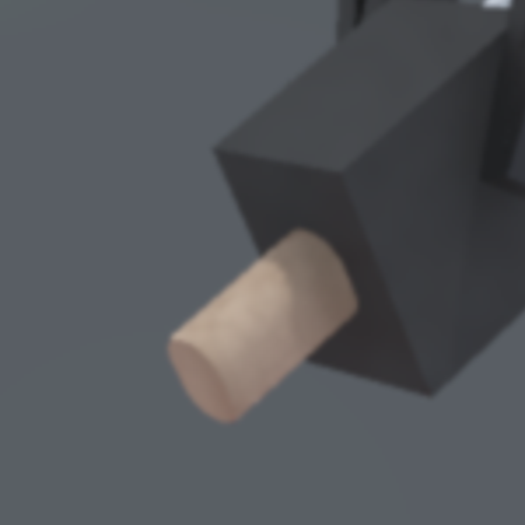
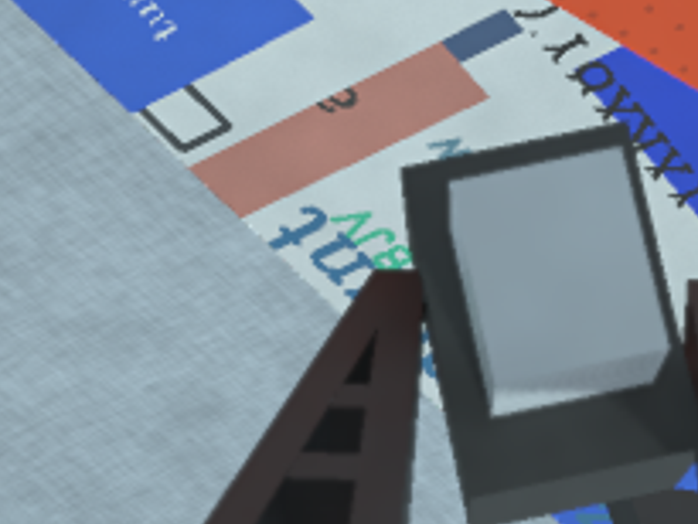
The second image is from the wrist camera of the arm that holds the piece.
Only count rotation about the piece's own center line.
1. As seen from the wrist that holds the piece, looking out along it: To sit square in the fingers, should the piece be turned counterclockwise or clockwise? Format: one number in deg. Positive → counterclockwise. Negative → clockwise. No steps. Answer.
-14
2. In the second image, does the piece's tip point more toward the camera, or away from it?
Away
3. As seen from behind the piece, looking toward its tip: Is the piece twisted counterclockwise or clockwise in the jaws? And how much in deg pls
Counterclockwise, 14°
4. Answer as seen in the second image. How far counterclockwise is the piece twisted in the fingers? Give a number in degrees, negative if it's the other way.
14
